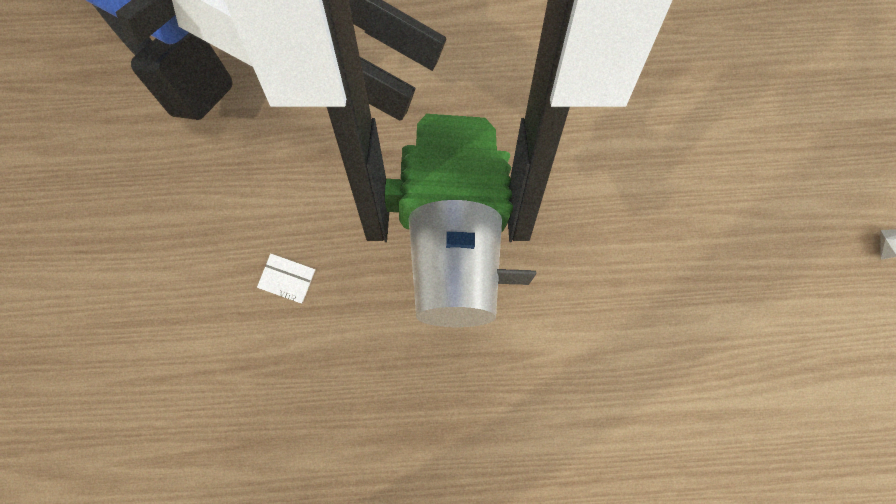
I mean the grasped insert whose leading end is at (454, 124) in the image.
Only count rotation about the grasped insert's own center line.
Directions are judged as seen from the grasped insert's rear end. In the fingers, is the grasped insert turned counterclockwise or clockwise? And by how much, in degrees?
Clockwise, 6°
